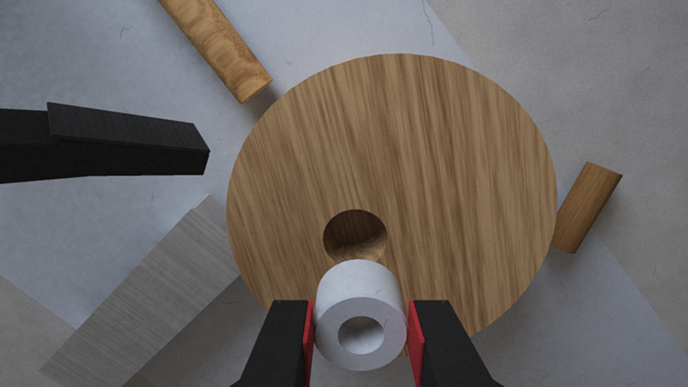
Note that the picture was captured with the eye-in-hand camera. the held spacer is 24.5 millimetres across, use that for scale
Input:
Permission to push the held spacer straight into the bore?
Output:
Yes. It's lined up and straight, so slide it straight in.
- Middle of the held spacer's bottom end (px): (358, 295)
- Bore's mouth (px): (355, 239)
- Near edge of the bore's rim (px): (353, 209)
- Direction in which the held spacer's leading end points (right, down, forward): [0.00, -0.34, 0.94]
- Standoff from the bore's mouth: 37 mm
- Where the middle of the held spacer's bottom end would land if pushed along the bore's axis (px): (355, 239)
